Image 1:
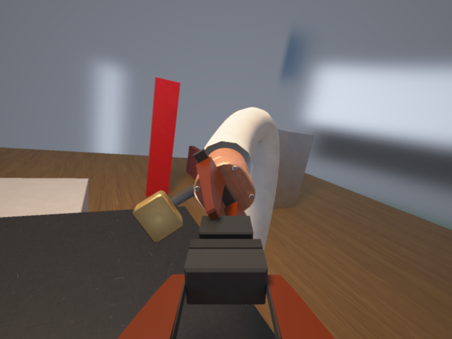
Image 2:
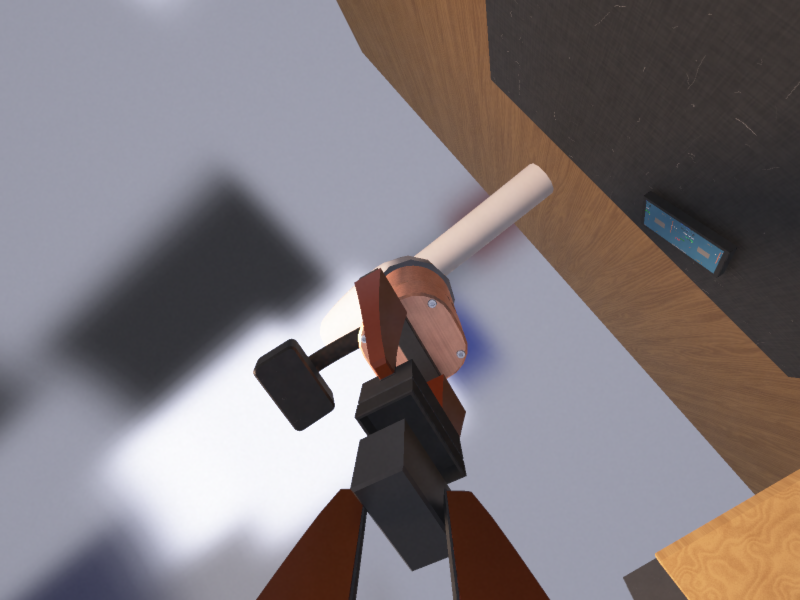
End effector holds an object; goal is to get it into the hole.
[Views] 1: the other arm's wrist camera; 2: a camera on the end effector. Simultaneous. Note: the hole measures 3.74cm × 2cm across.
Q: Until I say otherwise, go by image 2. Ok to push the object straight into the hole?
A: Yes. It's lined up and straight, so guide it straight in.
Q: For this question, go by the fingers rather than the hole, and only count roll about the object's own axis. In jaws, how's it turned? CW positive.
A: -30°
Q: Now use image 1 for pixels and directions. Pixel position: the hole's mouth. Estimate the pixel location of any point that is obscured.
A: (226, 254)
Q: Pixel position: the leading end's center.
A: (226, 244)
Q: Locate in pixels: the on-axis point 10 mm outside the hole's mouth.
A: (226, 244)
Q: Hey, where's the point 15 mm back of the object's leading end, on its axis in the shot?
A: (226, 230)
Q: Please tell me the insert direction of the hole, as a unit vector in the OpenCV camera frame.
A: [0.00, 0.31, -0.95]
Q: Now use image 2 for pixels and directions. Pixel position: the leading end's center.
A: (408, 466)
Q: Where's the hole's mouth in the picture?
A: (411, 448)
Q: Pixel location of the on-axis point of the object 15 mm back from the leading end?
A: (407, 503)
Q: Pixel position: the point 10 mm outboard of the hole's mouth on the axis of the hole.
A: (411, 469)
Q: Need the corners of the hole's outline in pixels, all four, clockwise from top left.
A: (359, 419), (410, 394), (462, 475), (412, 496)
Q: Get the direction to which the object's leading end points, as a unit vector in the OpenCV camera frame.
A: [0.02, -0.30, 0.95]
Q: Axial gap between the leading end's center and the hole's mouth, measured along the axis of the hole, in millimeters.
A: 8 mm
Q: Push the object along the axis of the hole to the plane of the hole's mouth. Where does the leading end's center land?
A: (408, 449)
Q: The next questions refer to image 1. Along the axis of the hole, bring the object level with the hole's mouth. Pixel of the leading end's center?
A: (226, 252)
